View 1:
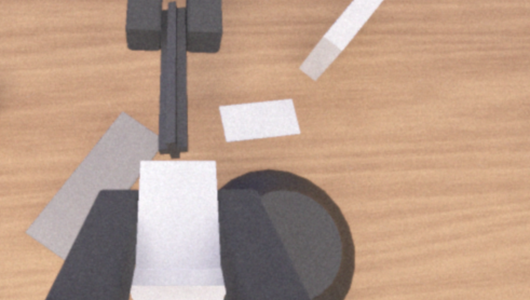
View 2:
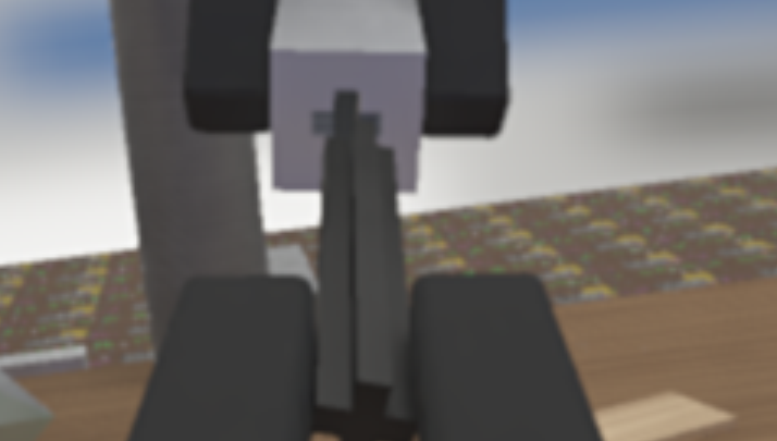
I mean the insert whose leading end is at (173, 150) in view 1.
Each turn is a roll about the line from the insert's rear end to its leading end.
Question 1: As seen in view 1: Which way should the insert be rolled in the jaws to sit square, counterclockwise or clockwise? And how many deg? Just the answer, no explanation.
12.3° clockwise

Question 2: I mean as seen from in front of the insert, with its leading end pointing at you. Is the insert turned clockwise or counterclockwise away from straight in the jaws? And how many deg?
12.3° counterclockwise

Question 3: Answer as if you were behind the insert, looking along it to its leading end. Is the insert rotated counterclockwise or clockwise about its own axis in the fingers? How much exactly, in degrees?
12.3° clockwise

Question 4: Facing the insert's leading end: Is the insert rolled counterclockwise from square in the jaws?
yes
